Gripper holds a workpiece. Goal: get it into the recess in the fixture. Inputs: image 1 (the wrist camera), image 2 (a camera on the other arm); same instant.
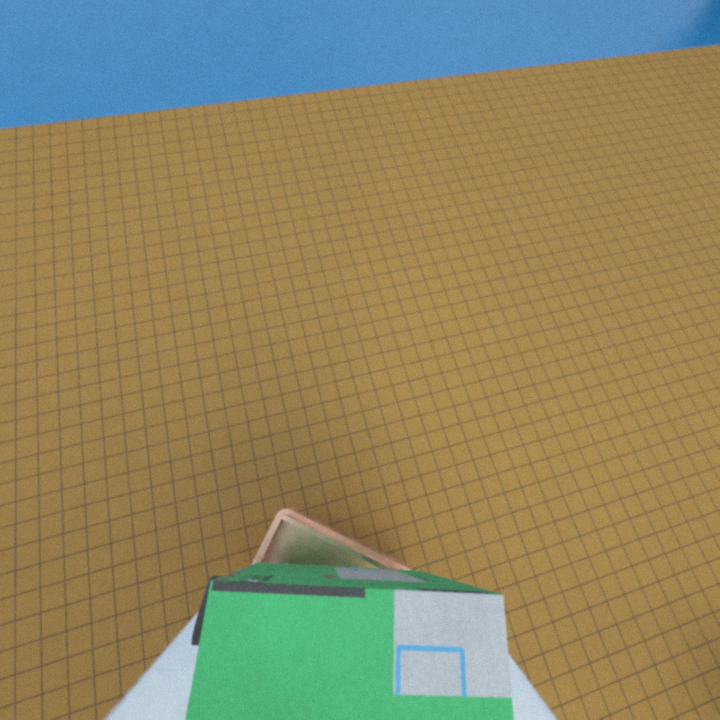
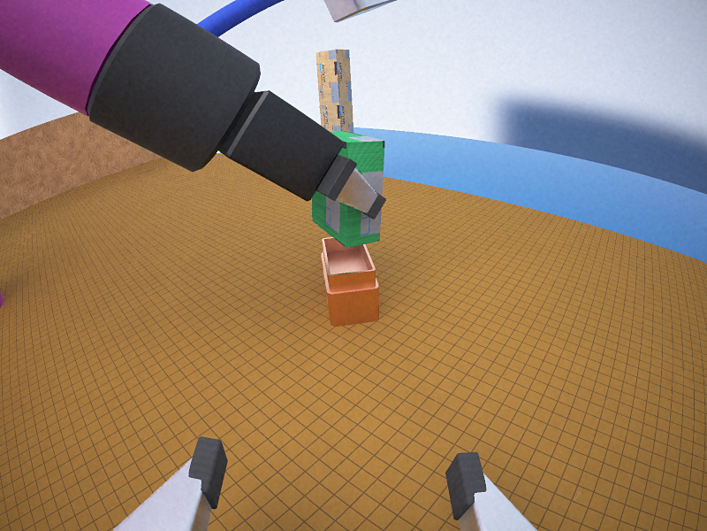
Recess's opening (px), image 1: [332, 592]
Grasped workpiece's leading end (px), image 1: [338, 610]
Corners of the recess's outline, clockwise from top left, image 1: [281, 518], [419, 587], [389, 674], [242, 598]
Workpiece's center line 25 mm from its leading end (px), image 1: [342, 626]
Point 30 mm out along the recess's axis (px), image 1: [334, 614]
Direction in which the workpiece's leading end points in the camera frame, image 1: [-0.10, 0.42, 0.90]
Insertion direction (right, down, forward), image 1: [-0.08, 0.35, 0.93]
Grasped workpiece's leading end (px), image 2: [343, 230]
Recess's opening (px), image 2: [346, 252]
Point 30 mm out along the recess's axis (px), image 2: [343, 214]
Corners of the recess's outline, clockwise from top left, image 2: [324, 239], [359, 235], [373, 269], [330, 274]
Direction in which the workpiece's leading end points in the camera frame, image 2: [-0.02, 0.89, 0.46]
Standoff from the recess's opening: 19.0 mm
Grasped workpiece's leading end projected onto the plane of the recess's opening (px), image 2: [345, 254]
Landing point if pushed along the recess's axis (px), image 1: [336, 597]
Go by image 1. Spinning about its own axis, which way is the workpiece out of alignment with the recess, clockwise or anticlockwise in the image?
It's out anticlockwise.
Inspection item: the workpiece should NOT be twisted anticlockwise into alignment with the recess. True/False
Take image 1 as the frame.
True
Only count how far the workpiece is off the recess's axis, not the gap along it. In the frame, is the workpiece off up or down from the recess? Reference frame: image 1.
down
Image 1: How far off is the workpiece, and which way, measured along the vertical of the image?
1.6 mm toward the bottom
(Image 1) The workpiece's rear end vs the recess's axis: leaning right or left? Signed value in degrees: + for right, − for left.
1
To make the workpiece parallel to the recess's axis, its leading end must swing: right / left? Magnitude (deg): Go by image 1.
1° right
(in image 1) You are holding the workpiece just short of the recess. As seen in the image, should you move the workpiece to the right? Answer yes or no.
No
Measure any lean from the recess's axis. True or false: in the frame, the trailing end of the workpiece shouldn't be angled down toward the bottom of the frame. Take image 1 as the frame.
False
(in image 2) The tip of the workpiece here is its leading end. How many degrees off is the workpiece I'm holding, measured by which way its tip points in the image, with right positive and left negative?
-4°
